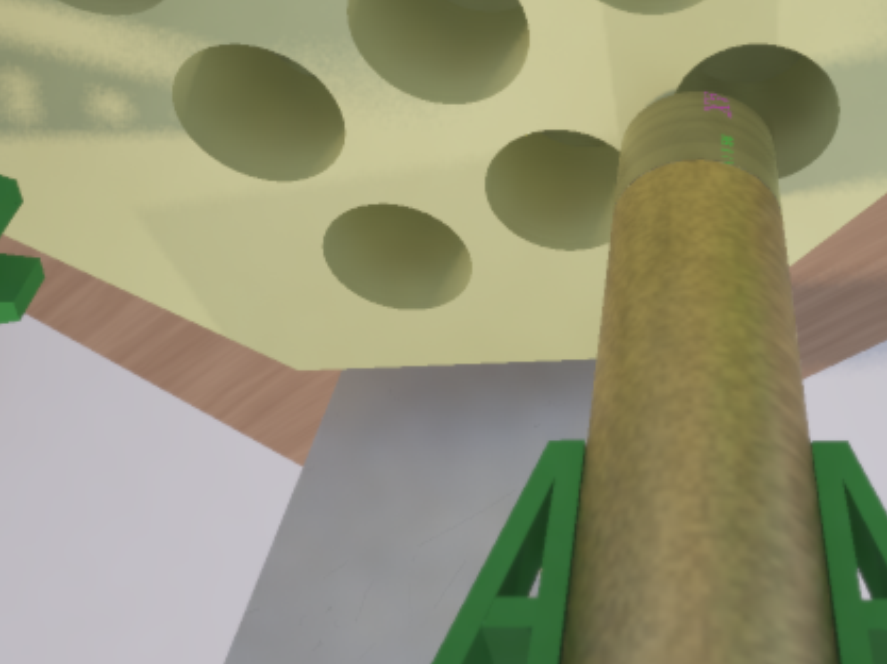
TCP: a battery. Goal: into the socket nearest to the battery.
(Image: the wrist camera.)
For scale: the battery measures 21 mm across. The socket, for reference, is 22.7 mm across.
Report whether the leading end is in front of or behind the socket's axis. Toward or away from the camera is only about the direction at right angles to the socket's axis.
Behind
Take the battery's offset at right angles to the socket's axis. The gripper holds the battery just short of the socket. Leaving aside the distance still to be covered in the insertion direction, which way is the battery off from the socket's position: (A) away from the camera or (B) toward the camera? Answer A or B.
A
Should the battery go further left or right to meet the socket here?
right
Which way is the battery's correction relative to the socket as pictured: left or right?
Right
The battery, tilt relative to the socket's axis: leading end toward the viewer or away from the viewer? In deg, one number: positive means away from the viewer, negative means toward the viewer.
0
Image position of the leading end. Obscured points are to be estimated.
[697, 154]
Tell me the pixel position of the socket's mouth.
[754, 117]
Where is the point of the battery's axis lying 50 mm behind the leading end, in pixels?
[698, 491]
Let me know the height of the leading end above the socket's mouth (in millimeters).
1.1 mm
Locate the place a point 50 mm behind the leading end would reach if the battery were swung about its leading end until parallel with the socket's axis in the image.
[699, 491]
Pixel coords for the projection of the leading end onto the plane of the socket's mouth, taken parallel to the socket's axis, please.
[697, 149]
